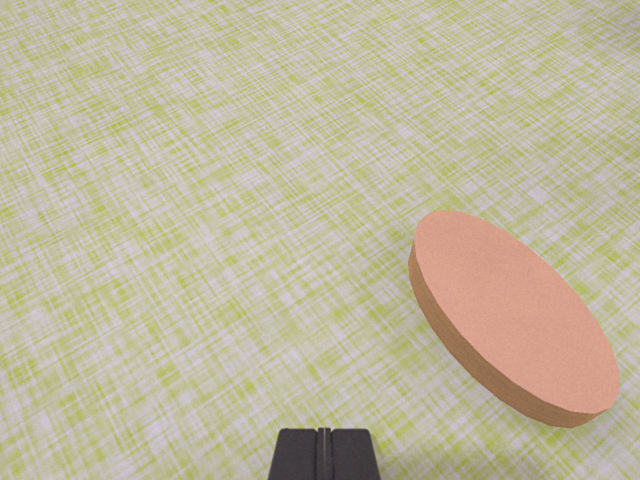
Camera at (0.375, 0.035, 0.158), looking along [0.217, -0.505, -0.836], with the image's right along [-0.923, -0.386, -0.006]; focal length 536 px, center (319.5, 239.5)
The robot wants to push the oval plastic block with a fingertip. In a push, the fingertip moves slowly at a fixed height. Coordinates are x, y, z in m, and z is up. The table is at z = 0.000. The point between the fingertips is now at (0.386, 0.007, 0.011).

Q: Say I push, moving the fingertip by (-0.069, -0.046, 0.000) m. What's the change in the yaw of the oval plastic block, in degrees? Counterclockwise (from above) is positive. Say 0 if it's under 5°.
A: 25

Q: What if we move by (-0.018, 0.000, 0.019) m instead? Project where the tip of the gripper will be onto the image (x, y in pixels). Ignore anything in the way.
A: (397, 464)

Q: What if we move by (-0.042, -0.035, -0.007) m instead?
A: (505, 395)

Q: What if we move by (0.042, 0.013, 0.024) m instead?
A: (135, 409)
